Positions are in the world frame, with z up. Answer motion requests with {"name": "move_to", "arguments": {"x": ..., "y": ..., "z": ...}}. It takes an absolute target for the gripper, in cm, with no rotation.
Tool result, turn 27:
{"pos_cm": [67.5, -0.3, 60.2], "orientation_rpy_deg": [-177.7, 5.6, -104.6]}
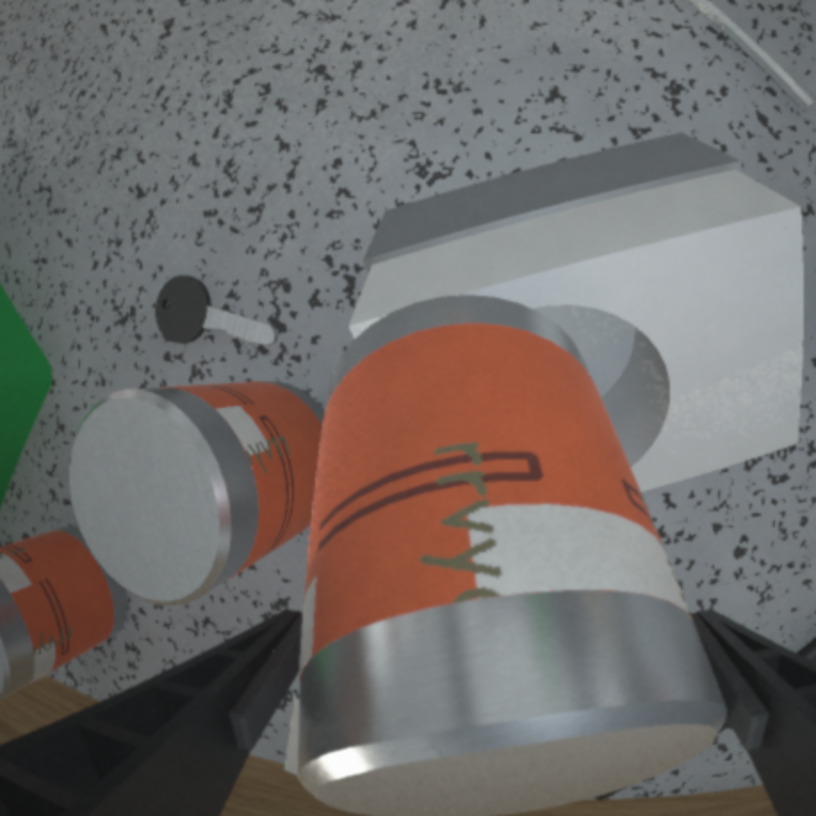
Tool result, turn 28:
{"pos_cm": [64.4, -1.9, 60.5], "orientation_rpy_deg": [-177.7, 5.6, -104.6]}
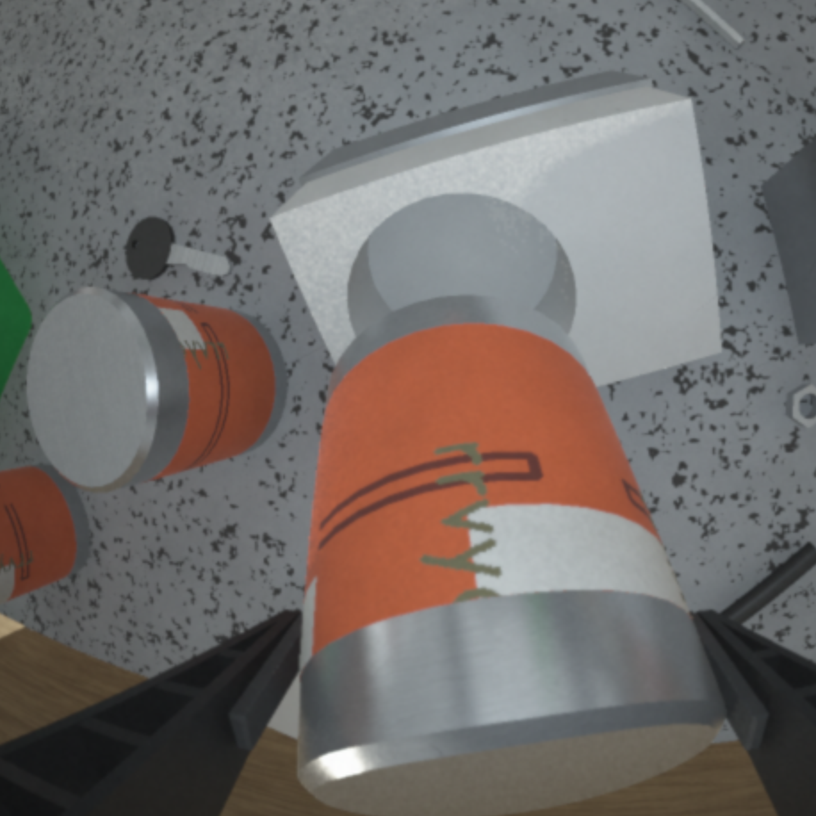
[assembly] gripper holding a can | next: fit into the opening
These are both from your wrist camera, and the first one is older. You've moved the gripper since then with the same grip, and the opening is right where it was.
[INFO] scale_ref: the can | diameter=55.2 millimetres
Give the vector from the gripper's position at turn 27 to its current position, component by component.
[-3.1, -1.6, 0.3]

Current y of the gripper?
-1.9 cm

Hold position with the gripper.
{"name": "move_to", "arguments": {"x": 64.4, "y": -1.9, "z": 60.5}}
